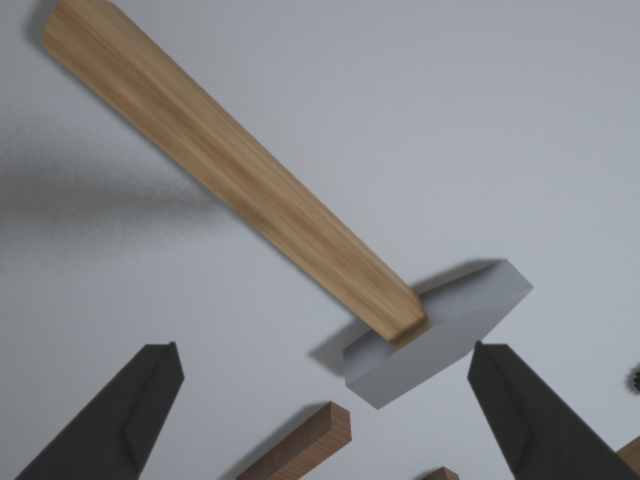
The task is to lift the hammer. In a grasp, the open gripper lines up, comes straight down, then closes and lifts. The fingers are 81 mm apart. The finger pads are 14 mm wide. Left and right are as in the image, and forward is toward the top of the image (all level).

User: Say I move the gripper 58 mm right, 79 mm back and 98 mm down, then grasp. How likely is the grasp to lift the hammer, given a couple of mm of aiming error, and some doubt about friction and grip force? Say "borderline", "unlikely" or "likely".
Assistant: borderline

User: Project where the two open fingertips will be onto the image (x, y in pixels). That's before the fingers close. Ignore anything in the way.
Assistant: (351, 336) and (478, 336)

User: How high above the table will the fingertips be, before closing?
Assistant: 11 mm

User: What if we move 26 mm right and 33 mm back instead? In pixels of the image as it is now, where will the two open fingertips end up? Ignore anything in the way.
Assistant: (278, 435) and (531, 436)

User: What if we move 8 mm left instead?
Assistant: (151, 359) and (440, 359)

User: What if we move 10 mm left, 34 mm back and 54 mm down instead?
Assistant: (215, 326) and (389, 325)

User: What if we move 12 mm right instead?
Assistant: (224, 359) and (515, 359)

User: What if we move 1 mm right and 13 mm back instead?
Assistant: (191, 392) and (464, 392)

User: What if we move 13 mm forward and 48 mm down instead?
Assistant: (221, 242) and (428, 241)

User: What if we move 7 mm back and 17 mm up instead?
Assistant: (157, 435) and (490, 435)
